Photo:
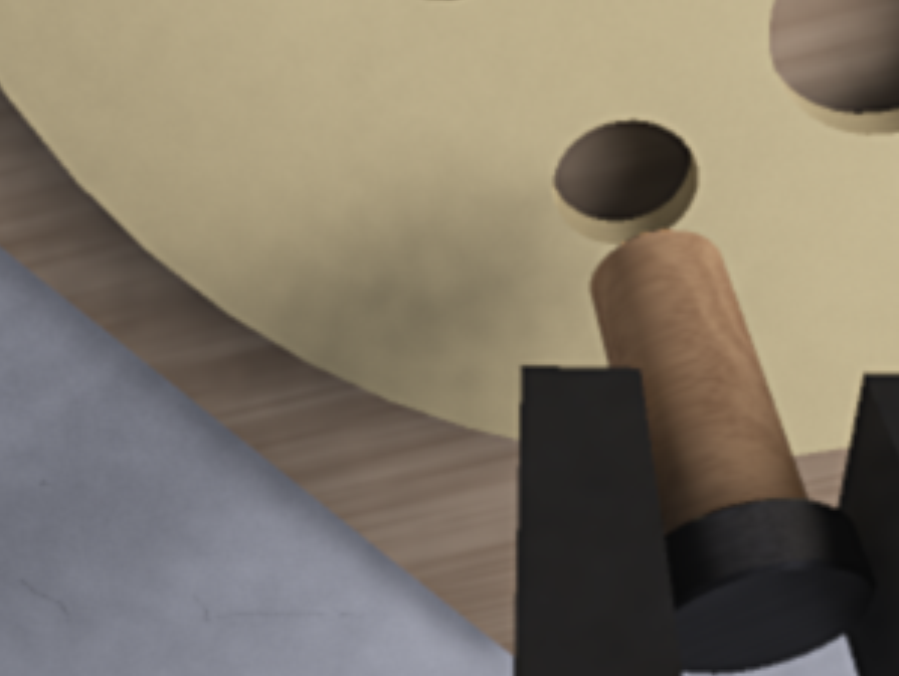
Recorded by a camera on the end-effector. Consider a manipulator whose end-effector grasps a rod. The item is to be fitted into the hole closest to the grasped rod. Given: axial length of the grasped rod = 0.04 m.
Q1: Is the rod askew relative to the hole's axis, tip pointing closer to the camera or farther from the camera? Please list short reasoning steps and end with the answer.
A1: If it were straight, the rod would be seen about 37° from end-on
It's seen about 50° from end-on
Its rear end leans 50 - 37 = 13° farther from the camera, so its tip points closer to the camera
=> Closer

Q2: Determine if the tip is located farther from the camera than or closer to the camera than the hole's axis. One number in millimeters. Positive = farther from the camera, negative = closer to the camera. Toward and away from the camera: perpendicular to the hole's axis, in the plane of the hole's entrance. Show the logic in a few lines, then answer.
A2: Tip at (653, 265), hole at (625, 184)
Gap along the axis ≈ 21.5 mm
Pushed straight in, it lands at (627, 158)
Its miss has a component of 24.6 px closer to the camera
Scale that way ≈ 7.04 px/mm
Offset = 24.6 / 7.04 = 3.5 mm
=> -3.5

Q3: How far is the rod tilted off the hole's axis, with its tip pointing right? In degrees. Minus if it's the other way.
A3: -3

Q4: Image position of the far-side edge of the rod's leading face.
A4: (659, 296)

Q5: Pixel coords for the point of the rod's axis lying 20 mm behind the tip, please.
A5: (700, 422)

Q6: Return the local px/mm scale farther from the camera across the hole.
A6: 6.9

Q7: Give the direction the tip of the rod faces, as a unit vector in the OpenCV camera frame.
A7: [-0.18, -0.75, 0.64]
